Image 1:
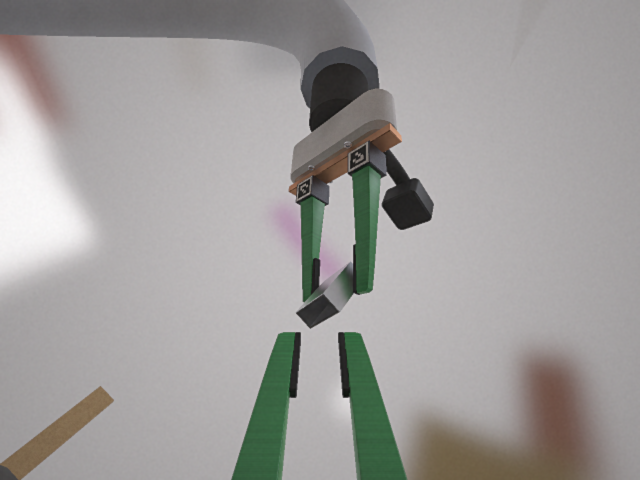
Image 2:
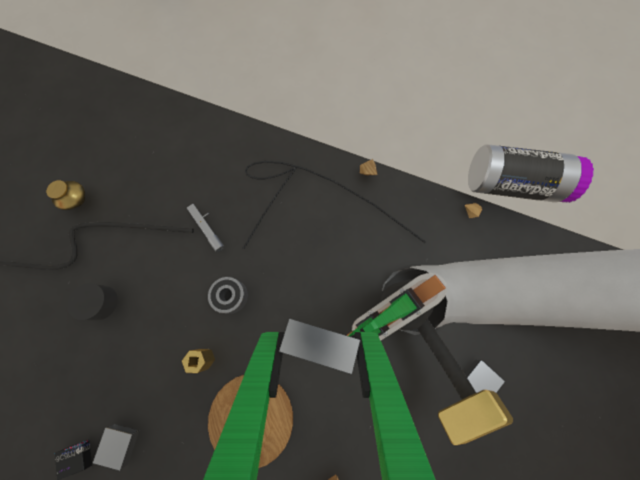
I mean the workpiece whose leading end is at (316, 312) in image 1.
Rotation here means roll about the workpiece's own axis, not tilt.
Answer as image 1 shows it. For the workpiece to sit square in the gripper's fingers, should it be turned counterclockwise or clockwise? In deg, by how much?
16° clockwise

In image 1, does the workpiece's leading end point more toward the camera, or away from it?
Toward

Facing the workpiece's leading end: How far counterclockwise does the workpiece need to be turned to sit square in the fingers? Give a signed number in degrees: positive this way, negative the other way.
-16

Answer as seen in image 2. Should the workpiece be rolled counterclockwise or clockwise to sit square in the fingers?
Counterclockwise

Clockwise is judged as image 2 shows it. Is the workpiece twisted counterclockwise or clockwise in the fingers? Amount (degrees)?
16° clockwise
